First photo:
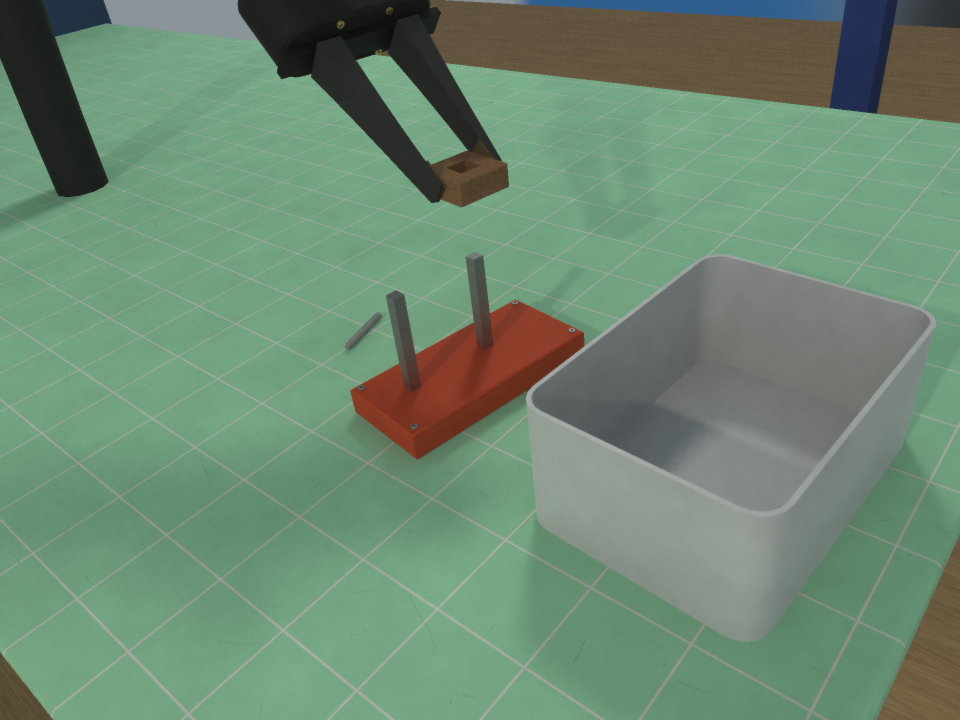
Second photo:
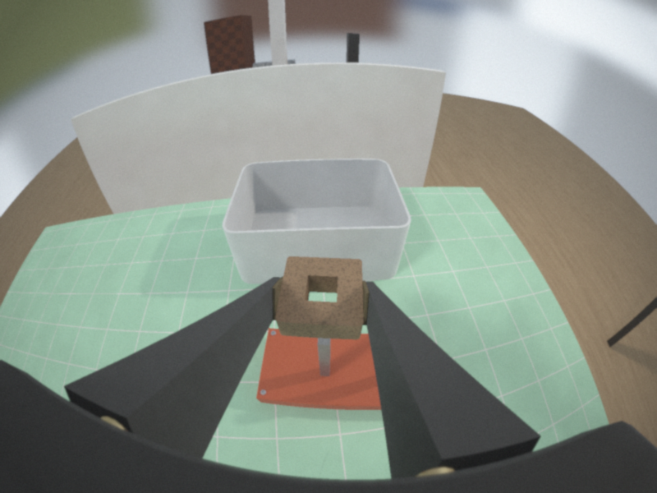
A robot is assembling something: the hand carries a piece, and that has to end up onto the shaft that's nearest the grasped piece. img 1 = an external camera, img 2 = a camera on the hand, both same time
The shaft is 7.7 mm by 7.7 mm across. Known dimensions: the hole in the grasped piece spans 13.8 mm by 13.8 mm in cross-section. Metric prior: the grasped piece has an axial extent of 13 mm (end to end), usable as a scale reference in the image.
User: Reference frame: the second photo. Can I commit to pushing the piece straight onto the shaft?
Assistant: Yes. It's lined up and straight, so push it straight on.

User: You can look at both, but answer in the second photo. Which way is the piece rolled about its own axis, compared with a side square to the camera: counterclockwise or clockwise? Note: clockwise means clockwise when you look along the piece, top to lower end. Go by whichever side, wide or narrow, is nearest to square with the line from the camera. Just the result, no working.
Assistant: clockwise
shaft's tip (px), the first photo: (474, 255)
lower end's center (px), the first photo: (465, 189)
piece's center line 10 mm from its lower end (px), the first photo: (463, 172)
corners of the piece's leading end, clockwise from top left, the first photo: (421, 192), (469, 172), (510, 186), (461, 208)
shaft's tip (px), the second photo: (324, 339)
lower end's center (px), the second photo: (322, 304)
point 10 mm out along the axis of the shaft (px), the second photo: (323, 332)
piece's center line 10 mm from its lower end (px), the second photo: (321, 292)
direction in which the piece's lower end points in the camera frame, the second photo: [0.01, 0.69, 0.72]
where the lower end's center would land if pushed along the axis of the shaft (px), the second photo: (323, 340)
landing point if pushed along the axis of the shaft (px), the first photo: (473, 255)
